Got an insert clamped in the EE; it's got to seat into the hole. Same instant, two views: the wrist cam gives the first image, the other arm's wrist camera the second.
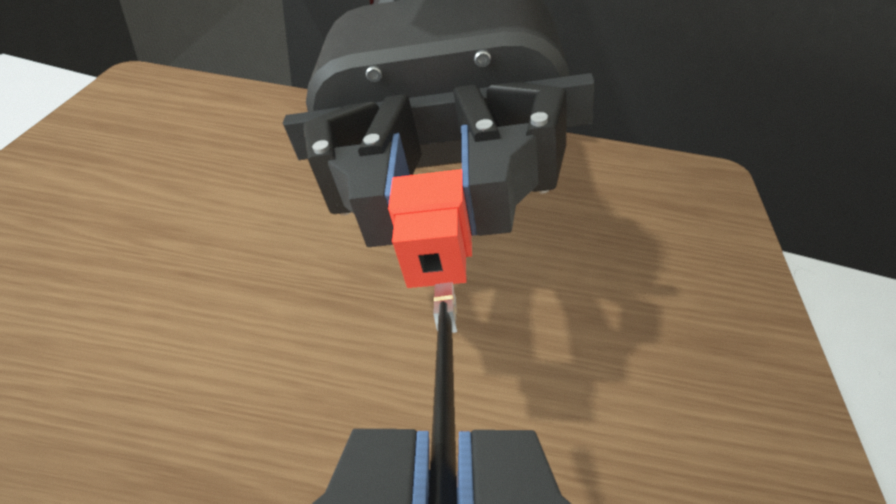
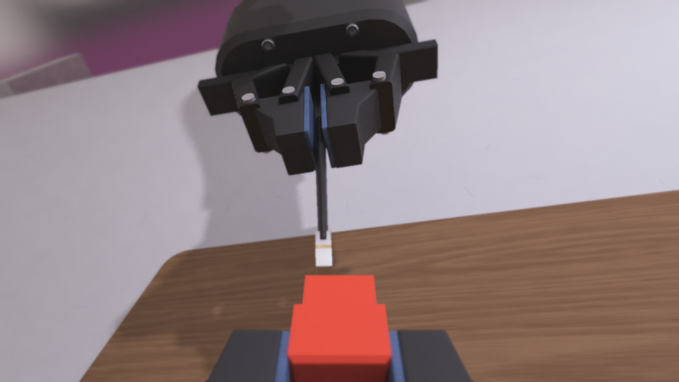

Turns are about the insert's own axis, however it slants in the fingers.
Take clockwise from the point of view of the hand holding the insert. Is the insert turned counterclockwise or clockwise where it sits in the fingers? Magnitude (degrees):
Counterclockwise, 10°
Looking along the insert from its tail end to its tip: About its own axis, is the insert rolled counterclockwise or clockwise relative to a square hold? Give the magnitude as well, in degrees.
Counterclockwise, 10°
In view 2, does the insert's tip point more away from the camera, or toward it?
Toward
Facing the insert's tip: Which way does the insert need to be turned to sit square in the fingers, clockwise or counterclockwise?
Counterclockwise
